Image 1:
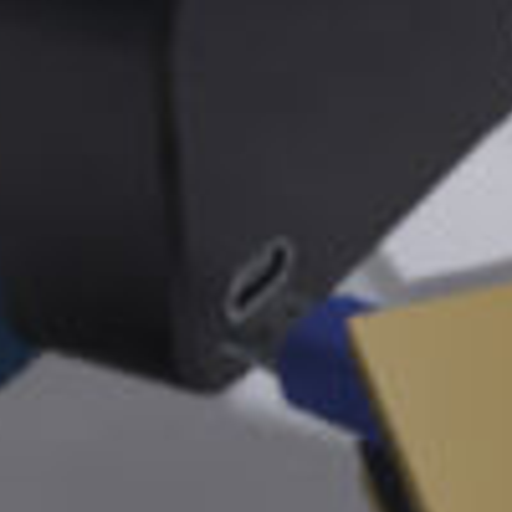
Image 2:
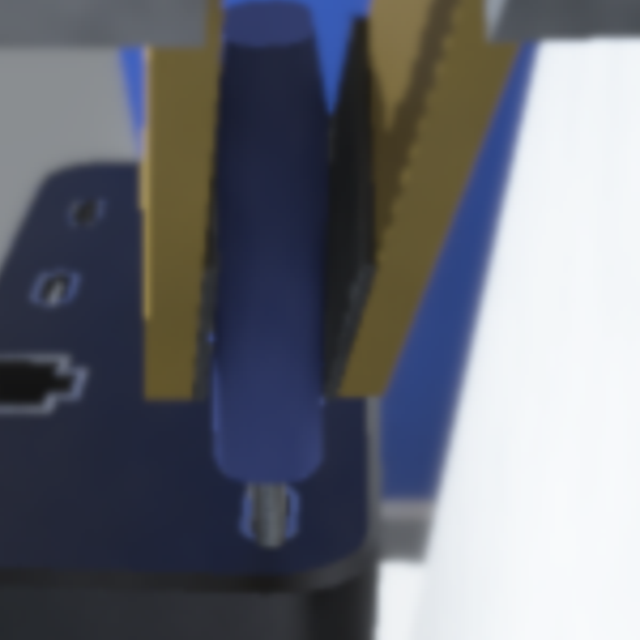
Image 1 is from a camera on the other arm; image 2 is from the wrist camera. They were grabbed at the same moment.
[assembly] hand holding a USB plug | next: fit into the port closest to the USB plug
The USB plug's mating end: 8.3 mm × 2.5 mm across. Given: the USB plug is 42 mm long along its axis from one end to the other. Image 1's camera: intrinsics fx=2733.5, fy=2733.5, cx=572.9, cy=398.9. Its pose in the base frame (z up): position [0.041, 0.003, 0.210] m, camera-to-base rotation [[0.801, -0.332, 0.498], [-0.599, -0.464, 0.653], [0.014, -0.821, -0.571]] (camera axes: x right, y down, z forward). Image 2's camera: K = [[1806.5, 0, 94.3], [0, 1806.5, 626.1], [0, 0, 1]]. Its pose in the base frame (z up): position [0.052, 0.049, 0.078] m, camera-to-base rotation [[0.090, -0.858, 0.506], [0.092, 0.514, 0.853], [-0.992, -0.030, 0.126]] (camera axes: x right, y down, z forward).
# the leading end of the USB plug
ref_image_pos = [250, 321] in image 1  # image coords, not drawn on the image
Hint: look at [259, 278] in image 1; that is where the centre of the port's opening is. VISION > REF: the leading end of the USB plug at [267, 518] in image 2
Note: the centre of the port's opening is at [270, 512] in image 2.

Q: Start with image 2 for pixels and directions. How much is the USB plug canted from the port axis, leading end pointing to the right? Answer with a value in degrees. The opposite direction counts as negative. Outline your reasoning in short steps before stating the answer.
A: Leading end at [267, 518]
30 mm back along its center line: [267, 185]
If it were straight, that would be at [271, 158]
The difference has a component of 3.9 px to the left
At about 13.78 px/mm, that's 3.9 / 13.78 = 0.3 mm
Its back end leans asin(0.3 / 30) = 1° that way, so its leading end points to the right
Answer: 1
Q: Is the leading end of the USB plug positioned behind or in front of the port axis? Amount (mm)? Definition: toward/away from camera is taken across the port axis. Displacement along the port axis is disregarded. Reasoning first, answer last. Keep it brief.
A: Image 2: leading end at [267, 518], port at [270, 512]
Image 1: leading end at [250, 321], port at [259, 278]
Let g be the gap along the axis, d the offset away from image 2's camera, and s the offset to the right in image 2
s ≈ -0.2 mm
In image 2 it looks -0.4 mm out along the axis: 0.89 g + 0.46 d = -0.4
In image 1 it looks 3.7 mm across the axis (down is positive): -0.62 d + 0.78 s = 3.7
Solving: g = 2.8 mm, d = -6.2 mm
Answer: 6.2 mm in front
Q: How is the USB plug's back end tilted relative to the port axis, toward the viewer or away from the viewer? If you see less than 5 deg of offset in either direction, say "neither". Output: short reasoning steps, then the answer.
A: If it were straight, the USB plug would be seen about 63° from end-on
It's seen about 53° from end-on
Its back end leans 63 - 53 = 10° toward the viewer, so its leading end points away from the viewer
Answer: Toward
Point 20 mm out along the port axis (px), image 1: [466, 335]
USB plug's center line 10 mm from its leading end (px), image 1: [342, 360]
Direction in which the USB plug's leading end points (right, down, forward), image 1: [-0.82, -0.33, 0.46]
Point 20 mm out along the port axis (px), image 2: [272, 291]
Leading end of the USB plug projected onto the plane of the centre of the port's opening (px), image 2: [267, 546]
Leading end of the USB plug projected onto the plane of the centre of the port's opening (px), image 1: [222, 314]
